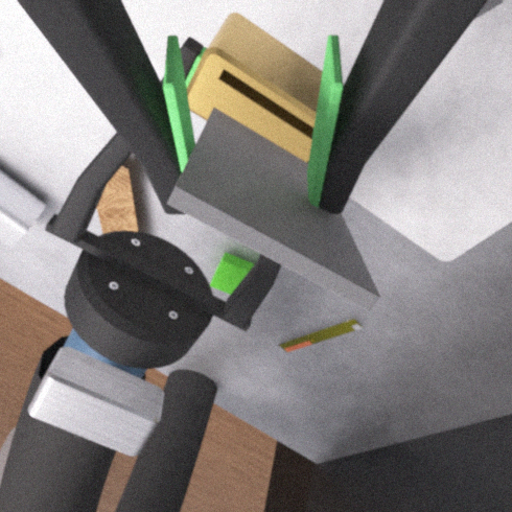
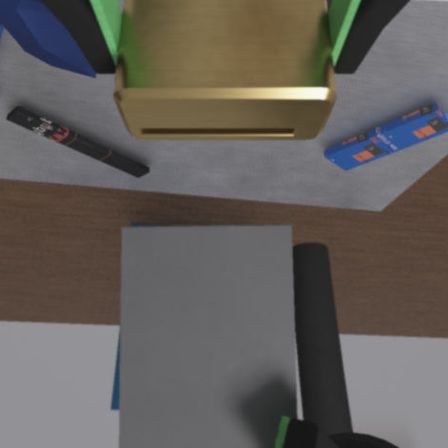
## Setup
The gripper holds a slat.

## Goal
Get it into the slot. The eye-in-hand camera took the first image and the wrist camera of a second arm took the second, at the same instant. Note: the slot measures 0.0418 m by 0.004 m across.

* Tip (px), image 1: [266, 144]
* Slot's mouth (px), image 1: [271, 106]
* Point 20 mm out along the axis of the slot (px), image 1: [264, 130]
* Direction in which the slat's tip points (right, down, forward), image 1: [-0.01, -0.48, 0.87]
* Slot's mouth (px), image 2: [217, 132]
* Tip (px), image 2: [206, 225]
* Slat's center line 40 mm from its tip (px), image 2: [208, 395]
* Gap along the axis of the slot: 26 mm
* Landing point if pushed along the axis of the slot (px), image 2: [208, 130]
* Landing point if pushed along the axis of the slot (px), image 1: [275, 112]
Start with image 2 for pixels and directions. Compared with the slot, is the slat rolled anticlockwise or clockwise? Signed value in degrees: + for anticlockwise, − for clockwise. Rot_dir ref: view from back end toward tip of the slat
2
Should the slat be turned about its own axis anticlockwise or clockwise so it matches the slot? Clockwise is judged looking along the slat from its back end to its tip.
Clockwise
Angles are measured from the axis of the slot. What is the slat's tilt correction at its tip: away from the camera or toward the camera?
The tip needs 17° away from the camera.
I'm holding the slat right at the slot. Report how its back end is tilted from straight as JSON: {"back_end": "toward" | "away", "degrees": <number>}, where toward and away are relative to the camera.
{"back_end": "away", "degrees": 17}
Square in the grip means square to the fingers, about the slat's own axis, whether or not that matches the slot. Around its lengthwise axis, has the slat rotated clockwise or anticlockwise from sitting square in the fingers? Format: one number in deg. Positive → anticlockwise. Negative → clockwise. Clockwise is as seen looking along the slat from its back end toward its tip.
-30
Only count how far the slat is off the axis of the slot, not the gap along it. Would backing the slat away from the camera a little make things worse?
No
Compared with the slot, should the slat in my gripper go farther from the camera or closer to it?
It should go farther from the camera.
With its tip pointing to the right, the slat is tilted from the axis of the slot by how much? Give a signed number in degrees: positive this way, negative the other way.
-1
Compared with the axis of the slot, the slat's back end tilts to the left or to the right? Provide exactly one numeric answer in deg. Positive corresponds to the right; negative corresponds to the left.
1
